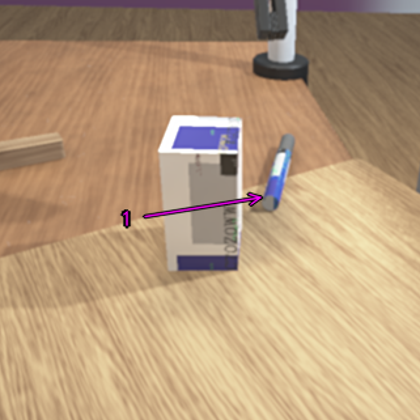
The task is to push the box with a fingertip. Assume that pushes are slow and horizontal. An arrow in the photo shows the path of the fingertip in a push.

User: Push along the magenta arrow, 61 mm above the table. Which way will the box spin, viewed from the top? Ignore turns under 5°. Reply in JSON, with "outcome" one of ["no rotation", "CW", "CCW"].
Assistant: {"outcome": "CCW"}
